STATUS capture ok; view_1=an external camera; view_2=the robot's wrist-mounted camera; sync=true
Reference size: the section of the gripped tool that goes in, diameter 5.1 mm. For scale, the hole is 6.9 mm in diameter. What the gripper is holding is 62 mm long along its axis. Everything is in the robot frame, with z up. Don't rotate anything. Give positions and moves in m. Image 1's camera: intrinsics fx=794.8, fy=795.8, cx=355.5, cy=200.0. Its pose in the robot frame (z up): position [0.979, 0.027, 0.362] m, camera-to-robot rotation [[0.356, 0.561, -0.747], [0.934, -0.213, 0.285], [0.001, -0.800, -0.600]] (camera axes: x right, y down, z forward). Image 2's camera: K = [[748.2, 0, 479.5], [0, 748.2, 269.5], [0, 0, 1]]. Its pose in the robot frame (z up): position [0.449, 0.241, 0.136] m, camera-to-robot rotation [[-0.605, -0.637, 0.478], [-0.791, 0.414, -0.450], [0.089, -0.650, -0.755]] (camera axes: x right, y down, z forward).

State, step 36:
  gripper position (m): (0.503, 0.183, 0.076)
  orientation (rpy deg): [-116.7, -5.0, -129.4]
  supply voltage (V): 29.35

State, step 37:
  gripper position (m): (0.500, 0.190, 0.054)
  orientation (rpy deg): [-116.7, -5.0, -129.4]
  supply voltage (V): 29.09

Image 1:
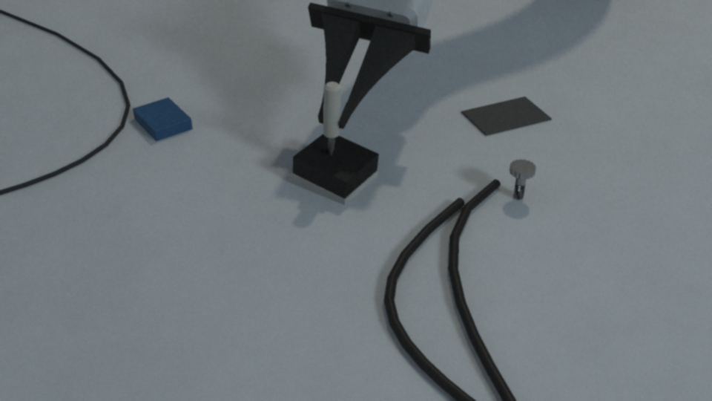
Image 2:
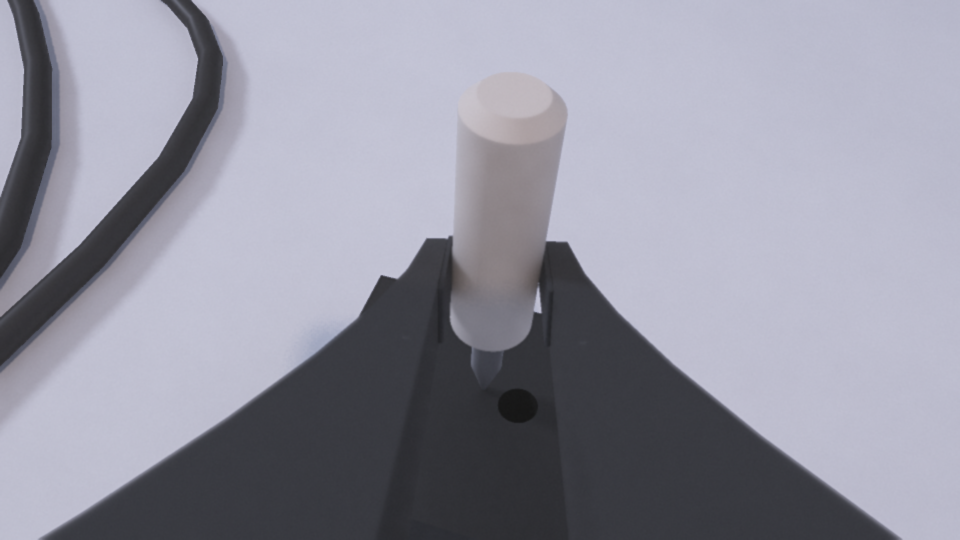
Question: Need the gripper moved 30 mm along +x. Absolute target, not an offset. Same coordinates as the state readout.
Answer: (0.530, 0.190, 0.054)

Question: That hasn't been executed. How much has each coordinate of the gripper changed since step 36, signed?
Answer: (-0.003, 0.007, -0.022)

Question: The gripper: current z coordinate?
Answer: 0.054 m
